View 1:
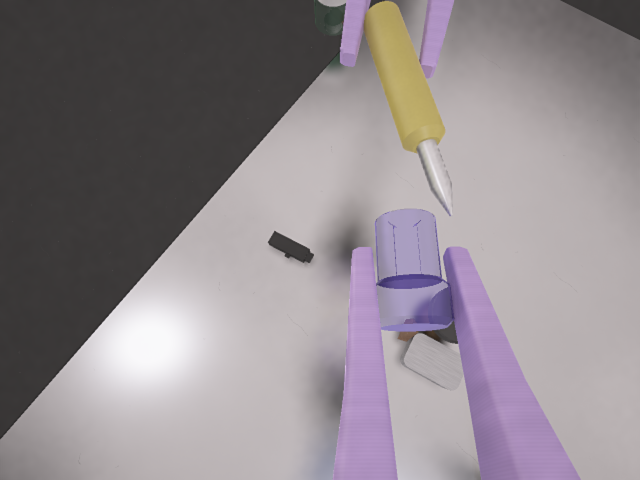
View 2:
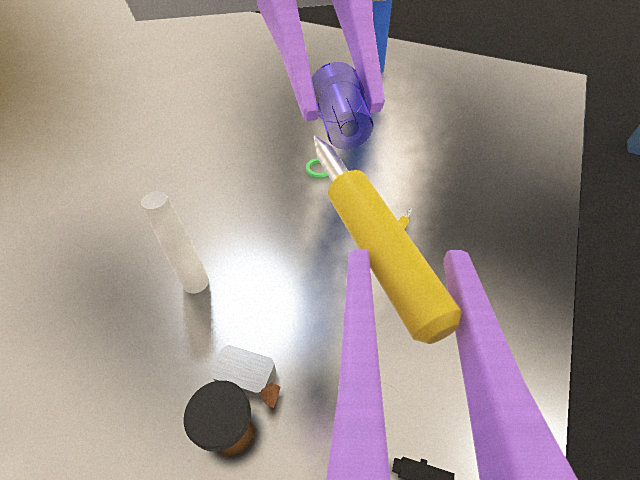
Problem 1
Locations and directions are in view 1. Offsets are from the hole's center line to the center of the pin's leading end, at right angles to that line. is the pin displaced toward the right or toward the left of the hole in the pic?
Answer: toward the right
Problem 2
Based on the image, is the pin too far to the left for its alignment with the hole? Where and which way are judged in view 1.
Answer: No
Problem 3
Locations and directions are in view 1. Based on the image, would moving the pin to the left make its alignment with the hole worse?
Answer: No
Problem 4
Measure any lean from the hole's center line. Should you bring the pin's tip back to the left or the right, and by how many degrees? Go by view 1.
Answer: The left, 12°
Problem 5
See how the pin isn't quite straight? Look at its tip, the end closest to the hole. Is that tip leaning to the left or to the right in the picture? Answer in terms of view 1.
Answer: Right
